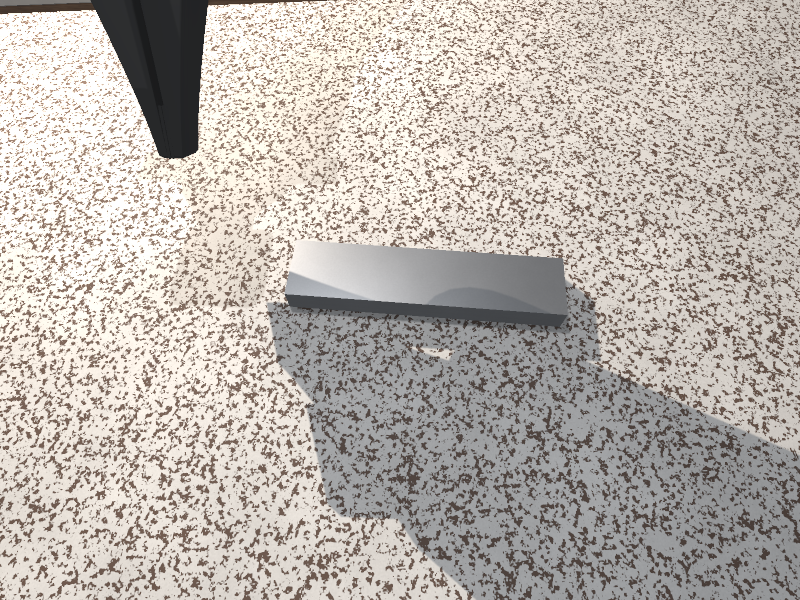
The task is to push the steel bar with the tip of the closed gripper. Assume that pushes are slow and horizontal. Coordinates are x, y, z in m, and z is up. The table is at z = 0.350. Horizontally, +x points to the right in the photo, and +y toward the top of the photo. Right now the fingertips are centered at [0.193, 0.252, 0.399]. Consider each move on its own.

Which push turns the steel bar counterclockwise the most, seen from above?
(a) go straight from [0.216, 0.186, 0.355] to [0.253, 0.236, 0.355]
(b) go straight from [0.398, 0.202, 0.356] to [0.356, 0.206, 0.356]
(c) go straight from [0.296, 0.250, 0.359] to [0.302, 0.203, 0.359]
(c)
